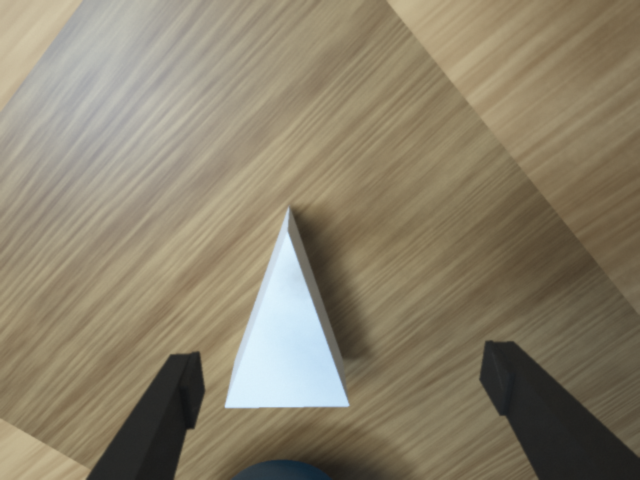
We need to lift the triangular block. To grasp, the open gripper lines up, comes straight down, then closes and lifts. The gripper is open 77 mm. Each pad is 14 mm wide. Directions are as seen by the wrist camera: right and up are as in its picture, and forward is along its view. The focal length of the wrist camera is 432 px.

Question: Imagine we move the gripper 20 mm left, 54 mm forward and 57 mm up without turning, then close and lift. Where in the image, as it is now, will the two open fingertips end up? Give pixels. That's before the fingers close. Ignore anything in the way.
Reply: [188, 185] and [380, 181]

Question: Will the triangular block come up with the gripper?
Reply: No.

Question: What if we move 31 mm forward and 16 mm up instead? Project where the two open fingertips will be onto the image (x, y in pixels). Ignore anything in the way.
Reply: [227, 297] and [448, 290]

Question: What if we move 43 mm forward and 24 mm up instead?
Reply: [234, 271] and [439, 265]

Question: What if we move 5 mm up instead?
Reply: [203, 350] and [481, 340]
